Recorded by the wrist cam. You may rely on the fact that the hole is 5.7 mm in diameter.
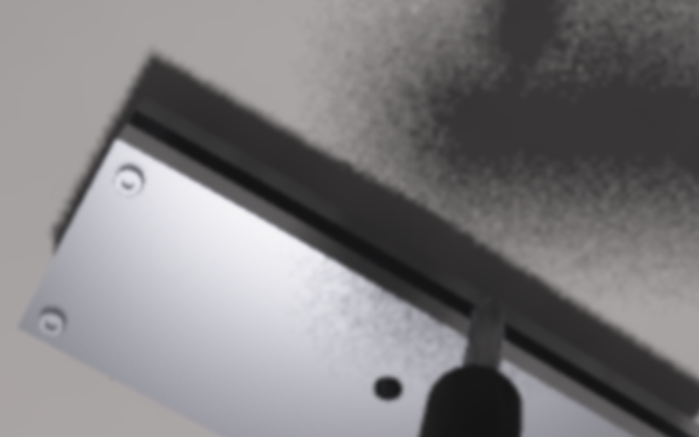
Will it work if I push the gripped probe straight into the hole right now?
No. Swing the gripped probe's rear end 5° right and 8° farther from the camera, pivoting on its tip. Move the gripped probe 17 mm left and 33 mm farther from the camera. Then push it straight in.
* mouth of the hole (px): (388, 388)
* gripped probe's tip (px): (490, 299)
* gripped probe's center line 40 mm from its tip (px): (474, 409)
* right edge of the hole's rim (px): (403, 389)
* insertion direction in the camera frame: [0.03, -0.58, 0.81]
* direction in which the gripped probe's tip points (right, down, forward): [0.11, -0.46, 0.88]
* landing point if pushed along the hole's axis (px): (488, 232)
